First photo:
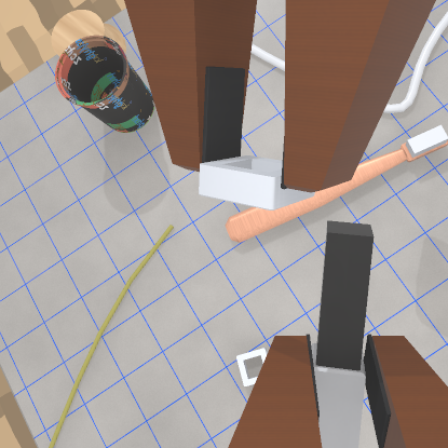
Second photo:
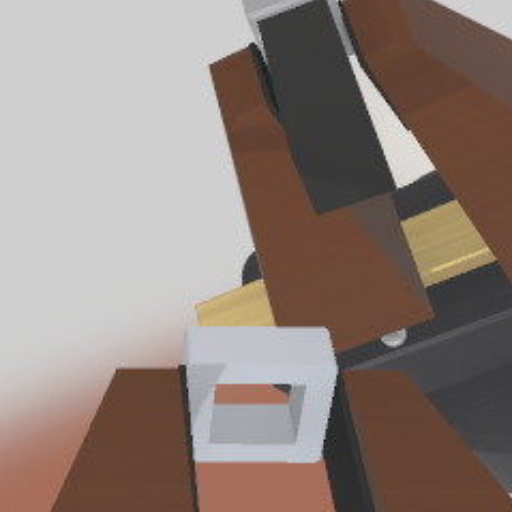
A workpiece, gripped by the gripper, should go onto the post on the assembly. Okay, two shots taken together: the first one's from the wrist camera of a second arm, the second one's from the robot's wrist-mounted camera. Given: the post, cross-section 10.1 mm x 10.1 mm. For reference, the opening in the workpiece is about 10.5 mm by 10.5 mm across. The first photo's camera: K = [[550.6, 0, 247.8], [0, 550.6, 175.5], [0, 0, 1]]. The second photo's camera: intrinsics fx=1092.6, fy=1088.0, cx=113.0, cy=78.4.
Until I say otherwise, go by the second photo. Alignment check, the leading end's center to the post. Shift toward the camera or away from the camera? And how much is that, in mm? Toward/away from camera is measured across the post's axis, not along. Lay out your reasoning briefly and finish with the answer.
The second photo: leading end at (250, 374), post at (344, 172)
The first photo: leading end at (257, 195), post at (349, 228)
Let g be the gap along the axis, d the offset away from the second photo's camera, and s the offset to the right in the second photo
s ≈ -16.2 mm
In the second photo it looks 20.5 mm out along the axis: 0.63 g + 0.77 d + 0.07 s = 20.5
In the first photo it looks 4.4 mm out along the axis: 0.96 g - 0.27 d - 0.03 s = 4.4
Solving: g = 9.7 mm, d = 20.1 mm
So: toward, 20.1 mm

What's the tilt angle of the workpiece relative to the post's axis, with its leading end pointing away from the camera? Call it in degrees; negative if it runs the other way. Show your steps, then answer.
If it were straight, the workpiece would be seen about 48° from end-on
It's seen about 48° from end-on
Its back end leans 48 - 48 = 0°
So: 0

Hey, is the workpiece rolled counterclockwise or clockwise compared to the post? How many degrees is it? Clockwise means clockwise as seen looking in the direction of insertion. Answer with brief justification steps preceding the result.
Across its leading end, its midline runs from (180, 374) to (319, 375)
Matched to the post, that would run from (185, 394) to (317, 354)
So it's rolled about 25° clockwise
So: clockwise, 25°
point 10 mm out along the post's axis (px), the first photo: (353, 185)
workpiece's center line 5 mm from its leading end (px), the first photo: (259, 170)
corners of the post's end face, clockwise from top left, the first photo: (327, 220), (370, 224), (373, 236), (327, 232)
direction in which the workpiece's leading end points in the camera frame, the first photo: [-0.05, 0.98, 0.19]
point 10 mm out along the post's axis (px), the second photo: (361, 227)
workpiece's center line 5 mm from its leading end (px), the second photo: (255, 407)
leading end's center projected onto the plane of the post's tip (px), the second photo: (241, 317)
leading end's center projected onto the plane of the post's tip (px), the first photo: (255, 242)

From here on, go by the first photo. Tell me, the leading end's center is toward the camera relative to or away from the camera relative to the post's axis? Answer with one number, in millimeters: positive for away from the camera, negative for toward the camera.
-16.9

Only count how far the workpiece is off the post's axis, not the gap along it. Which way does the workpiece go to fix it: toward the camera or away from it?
Away from the camera, 16.9 mm.
